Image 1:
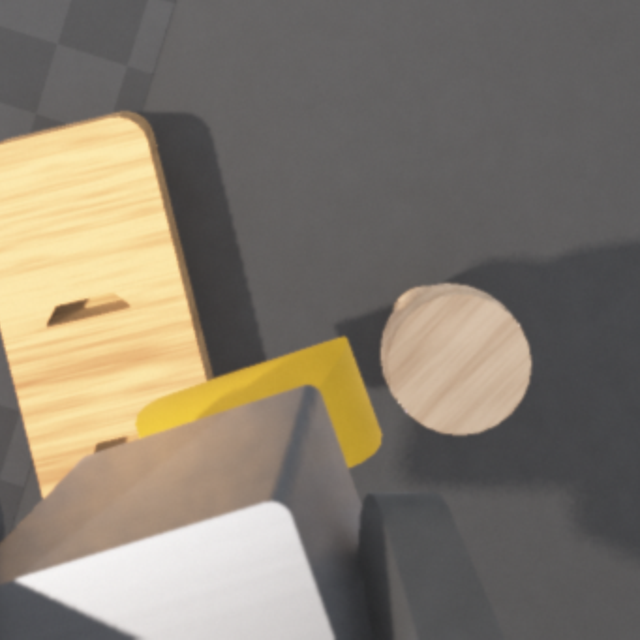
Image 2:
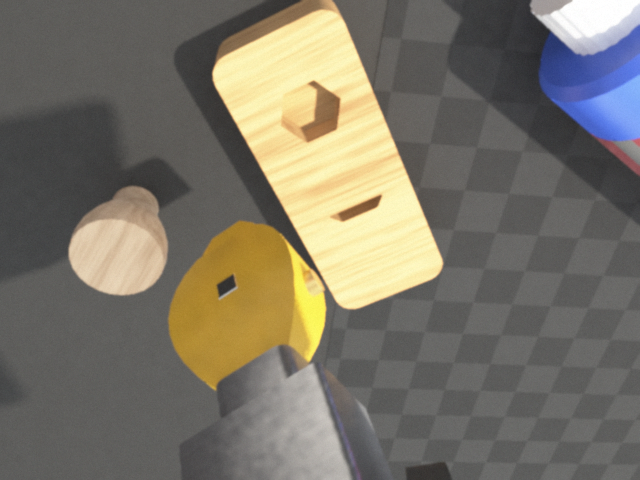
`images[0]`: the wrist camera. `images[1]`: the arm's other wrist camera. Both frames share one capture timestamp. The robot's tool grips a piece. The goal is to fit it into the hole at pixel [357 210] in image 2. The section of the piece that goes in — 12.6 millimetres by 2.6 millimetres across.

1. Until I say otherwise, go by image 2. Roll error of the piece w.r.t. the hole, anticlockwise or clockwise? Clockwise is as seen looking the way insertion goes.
anticlockwise
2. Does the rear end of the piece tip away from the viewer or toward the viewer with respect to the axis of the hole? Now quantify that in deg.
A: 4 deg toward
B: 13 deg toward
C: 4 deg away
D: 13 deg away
C
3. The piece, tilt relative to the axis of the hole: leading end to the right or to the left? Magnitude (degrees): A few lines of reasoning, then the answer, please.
Leading end at (228, 231)
50 mm back along its center line: (275, 428)
If it were straight, that would be at (210, 422)
The difference has a component of 61.5 px to the right
At about 7.14 px/mm, that's 61.5 / 7.14 = 8.6 mm
Its rear end leans asin(8.6 / 50) = 10° that way, so its leading end points to the left
Final answer: 10 deg left
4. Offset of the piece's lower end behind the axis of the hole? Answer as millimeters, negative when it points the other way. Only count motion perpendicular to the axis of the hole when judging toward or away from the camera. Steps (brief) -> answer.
Image 2: leading end at (228, 231), hole at (357, 210)
Image 1: leading end at (279, 376), hole at (86, 308)
Let g be the gap along the axis, d the offset away from image 2's camera, and s the offset to the right in image 2
s ≈ -28.4 mm
In image 2 it looks -2.8 mm out along the axis: 0.51 g + 0.84 d + 0.17 s = -2.8
In image 1 it looks -3.4 mm out along the axis: 0.28 g - 0.9 d + 0.32 s = -3.4
Solving: g = 9.5 mm, d = -3.4 mm
Final answer: -3.4
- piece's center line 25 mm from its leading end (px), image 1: (257, 427)
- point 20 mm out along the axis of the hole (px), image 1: (66, 349)
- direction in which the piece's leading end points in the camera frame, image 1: [0.18, 0.06, 0.98]
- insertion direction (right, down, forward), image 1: [0.02, -0.04, 1.00]
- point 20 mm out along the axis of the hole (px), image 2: (371, 260)
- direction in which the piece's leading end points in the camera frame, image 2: [-0.25, -0.57, 0.78]
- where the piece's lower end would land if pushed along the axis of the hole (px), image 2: (230, 209)
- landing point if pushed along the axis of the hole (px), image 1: (275, 355)
